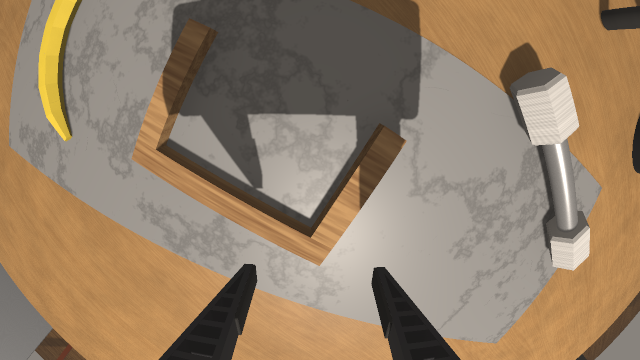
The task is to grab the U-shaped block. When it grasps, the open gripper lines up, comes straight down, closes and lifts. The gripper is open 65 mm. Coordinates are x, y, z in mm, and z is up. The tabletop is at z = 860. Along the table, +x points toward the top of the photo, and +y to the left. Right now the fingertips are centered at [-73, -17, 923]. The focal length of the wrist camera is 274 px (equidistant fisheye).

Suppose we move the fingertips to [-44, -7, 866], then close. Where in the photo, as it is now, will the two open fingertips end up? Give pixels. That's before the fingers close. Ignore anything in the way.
[255, 190] and [347, 192]

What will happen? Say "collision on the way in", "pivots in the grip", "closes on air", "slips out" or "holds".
collision on the way in
